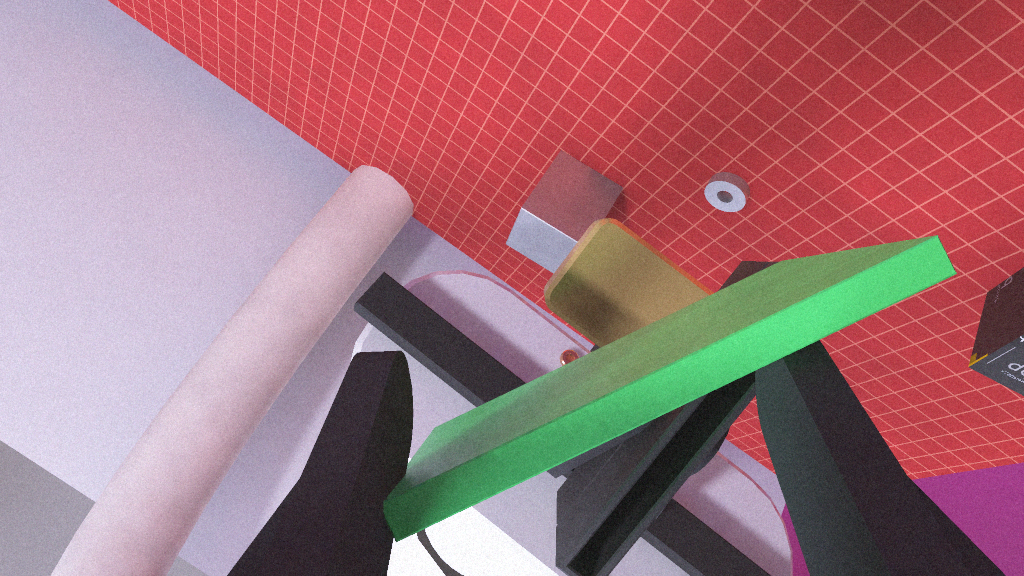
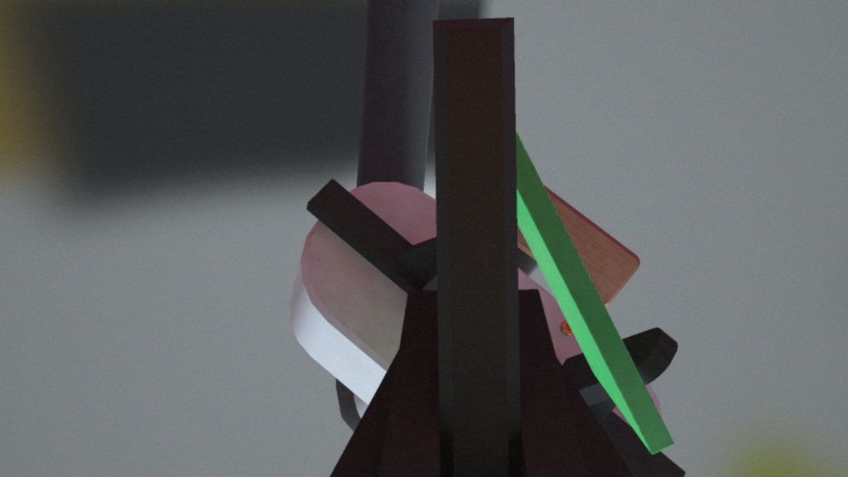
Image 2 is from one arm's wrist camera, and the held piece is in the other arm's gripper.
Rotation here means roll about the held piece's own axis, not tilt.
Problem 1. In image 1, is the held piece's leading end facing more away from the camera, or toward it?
away
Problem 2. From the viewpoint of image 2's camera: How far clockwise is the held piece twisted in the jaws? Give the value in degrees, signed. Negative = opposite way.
23
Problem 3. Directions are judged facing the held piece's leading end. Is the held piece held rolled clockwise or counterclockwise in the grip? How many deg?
clockwise, 23 deg
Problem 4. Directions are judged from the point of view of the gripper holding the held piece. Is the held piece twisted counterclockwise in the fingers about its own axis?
yes
